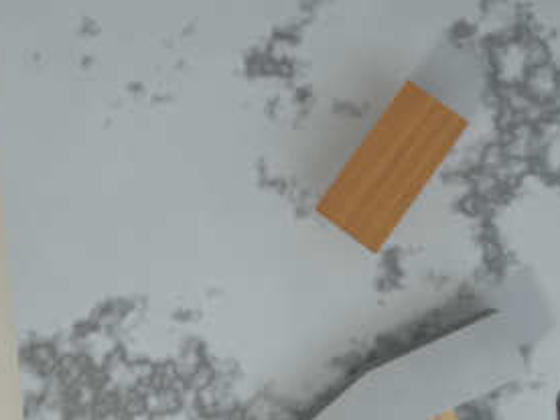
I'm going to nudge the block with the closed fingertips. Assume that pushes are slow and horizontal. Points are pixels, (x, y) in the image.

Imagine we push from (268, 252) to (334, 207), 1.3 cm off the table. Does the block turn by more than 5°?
No.
